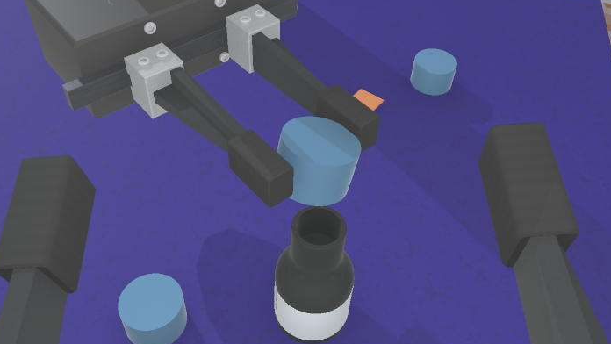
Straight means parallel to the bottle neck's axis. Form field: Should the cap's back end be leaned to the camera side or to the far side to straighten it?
The back end should be leaned 10° to the camera side.

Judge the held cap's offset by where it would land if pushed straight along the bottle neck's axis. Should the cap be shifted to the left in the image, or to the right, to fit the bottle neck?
It should be shifted to the right.

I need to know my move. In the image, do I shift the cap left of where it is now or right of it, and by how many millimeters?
Right of it, 5.0 mm

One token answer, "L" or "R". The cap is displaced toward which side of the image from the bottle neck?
L

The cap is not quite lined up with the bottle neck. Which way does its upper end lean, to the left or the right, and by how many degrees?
To the right, 9°

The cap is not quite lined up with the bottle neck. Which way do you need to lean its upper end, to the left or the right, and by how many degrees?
To the left, 9°

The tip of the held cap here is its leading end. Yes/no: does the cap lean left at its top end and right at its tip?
no
